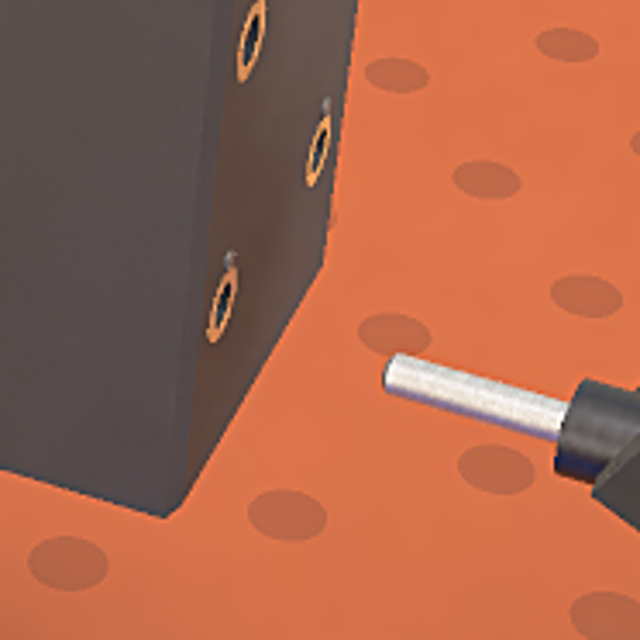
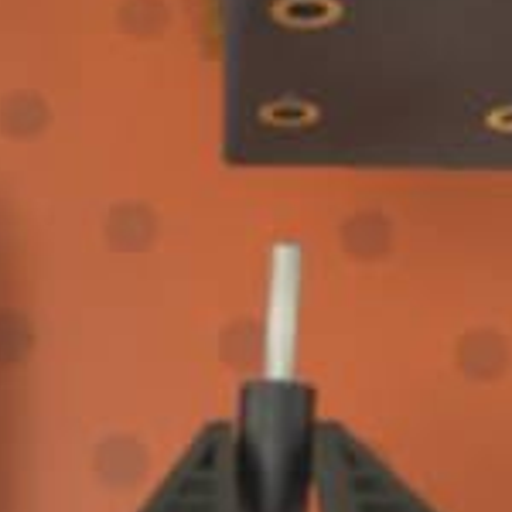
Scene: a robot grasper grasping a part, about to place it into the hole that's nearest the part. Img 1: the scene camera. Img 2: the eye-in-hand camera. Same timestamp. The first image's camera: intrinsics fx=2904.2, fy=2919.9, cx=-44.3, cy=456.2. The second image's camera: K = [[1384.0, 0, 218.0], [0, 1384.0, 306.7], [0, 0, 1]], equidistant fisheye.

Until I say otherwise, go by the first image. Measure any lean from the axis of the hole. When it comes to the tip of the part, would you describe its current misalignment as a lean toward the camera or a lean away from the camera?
Away

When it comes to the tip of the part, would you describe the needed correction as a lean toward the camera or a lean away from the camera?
Toward

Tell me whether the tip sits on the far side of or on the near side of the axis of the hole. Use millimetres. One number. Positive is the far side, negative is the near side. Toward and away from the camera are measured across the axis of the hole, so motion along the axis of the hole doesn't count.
1

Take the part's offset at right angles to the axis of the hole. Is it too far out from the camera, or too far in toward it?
Too far out from the camera, 1 mm.
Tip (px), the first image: (386, 372)
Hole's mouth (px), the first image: (222, 305)
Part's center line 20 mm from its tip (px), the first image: (592, 432)
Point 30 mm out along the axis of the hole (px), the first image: (530, 391)
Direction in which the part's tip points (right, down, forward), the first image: [-0.88, -0.29, 0.37]
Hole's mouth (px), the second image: (288, 113)
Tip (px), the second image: (288, 245)
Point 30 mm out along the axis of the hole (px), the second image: (291, 348)
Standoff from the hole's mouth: 17 mm
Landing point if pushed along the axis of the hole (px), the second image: (286, 120)
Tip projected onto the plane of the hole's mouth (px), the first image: (219, 324)

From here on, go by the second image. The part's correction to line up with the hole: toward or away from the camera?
Toward
